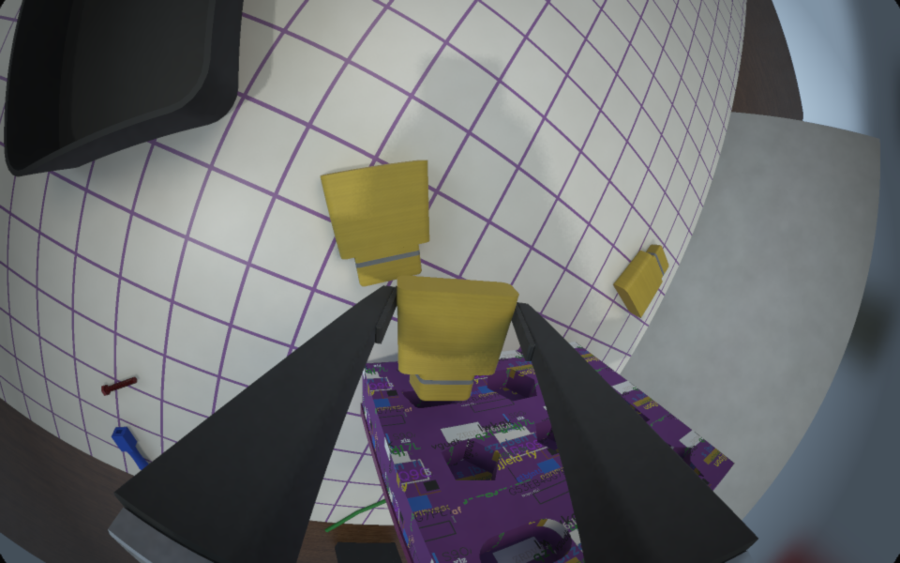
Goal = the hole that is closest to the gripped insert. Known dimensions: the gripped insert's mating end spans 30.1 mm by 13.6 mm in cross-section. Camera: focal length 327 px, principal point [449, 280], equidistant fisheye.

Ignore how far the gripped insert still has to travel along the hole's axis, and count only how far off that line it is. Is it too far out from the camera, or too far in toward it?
Too far in toward the camera, 10.2 mm.
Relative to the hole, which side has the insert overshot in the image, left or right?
Right
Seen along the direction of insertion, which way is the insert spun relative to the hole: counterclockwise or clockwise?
It's spun clockwise.
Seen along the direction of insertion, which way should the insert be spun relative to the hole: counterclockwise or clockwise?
It should be spun counterclockwise.
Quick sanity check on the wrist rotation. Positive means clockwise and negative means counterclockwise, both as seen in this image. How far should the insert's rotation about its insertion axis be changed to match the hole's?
-13.1°
